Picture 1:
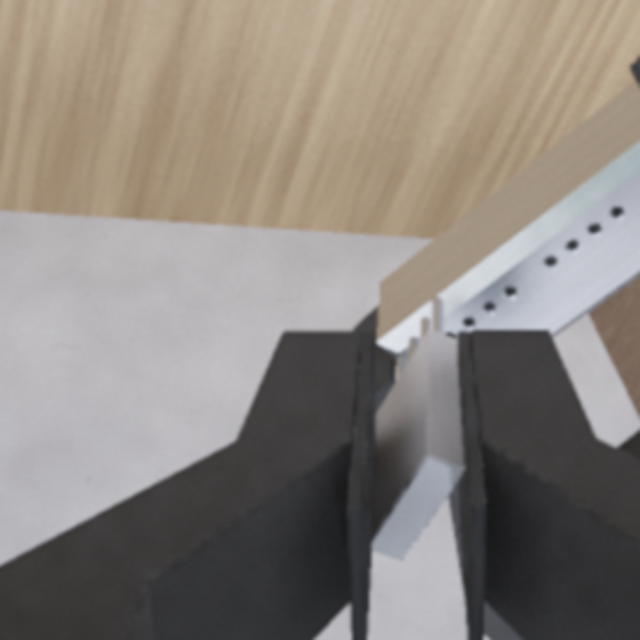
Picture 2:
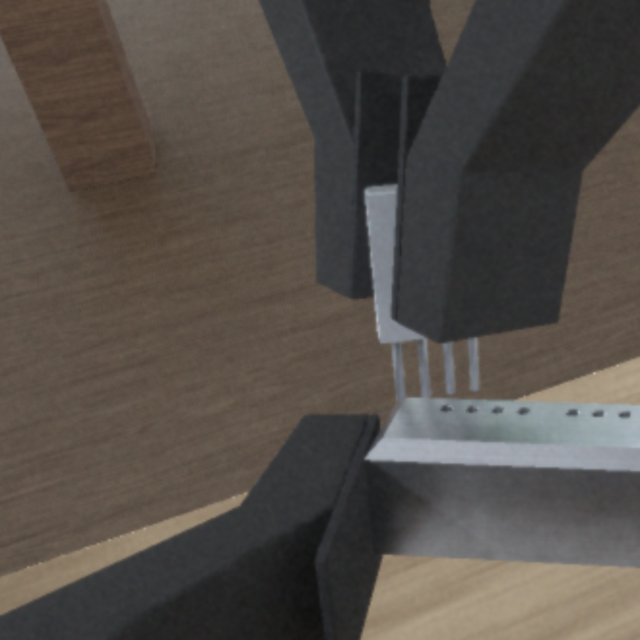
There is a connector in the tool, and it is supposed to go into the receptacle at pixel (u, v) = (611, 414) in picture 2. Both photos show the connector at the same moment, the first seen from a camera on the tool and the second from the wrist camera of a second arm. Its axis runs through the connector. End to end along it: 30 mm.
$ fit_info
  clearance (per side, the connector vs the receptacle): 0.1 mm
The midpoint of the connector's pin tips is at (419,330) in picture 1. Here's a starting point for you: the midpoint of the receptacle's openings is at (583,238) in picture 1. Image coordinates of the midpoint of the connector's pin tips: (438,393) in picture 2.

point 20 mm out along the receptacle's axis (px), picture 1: (612,338)
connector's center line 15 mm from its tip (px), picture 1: (417,411)
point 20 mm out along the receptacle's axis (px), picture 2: (612,272)
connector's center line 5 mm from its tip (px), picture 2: (436,361)
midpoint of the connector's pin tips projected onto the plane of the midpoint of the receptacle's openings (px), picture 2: (438,395)
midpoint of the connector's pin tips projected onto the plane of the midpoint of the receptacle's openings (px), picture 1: (419,329)
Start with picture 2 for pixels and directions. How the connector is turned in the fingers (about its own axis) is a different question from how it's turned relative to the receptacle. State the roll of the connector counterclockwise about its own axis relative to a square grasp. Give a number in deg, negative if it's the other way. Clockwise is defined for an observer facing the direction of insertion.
-26
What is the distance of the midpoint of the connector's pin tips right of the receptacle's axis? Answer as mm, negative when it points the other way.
-24
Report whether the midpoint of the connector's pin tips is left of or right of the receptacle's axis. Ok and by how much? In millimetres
24 mm left
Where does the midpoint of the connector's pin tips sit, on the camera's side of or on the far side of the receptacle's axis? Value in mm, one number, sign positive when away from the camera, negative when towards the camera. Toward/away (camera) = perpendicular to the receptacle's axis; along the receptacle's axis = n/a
7
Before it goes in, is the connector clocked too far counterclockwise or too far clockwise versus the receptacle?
counterclockwise
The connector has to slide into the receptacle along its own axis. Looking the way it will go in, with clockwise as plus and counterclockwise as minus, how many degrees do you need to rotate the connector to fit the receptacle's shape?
+21°
